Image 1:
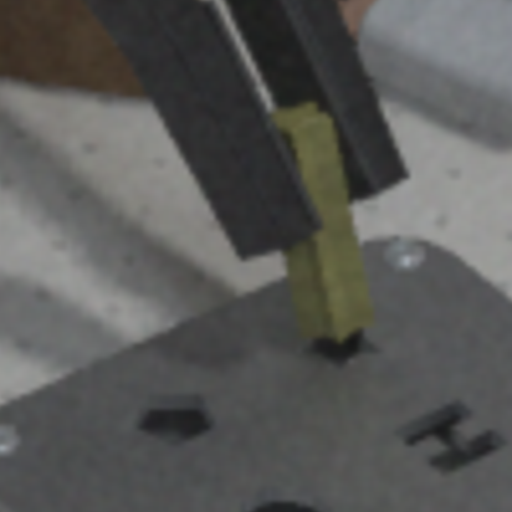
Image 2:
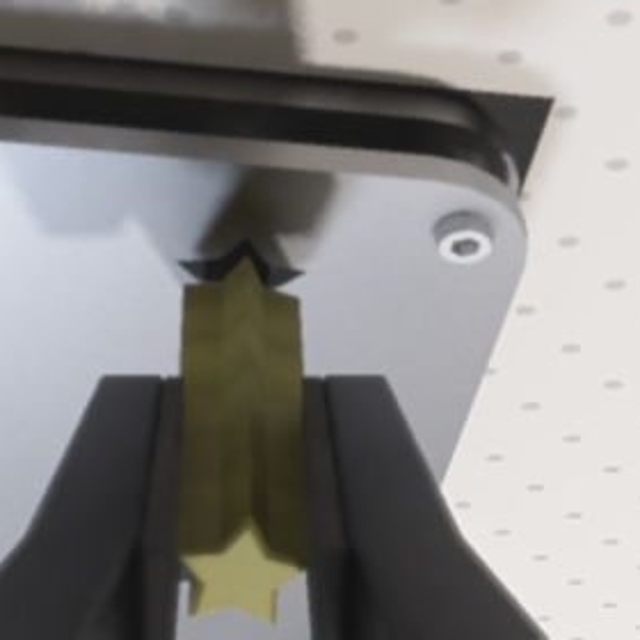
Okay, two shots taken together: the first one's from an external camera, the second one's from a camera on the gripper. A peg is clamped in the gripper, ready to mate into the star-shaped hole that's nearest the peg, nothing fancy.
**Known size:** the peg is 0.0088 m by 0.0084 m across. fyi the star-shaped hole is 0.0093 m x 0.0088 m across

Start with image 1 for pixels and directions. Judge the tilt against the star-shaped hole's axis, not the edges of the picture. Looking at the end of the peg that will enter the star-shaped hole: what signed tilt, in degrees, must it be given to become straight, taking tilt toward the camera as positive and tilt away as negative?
-12.9°

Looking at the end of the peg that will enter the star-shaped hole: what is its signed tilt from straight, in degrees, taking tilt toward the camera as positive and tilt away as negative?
12.9°

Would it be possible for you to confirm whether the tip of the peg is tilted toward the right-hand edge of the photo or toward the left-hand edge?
It is tilted toward the right-hand edge.

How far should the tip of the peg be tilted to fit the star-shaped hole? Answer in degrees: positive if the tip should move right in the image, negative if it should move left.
-12.6°

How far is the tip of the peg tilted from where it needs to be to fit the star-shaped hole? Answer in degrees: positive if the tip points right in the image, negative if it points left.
+12.6°
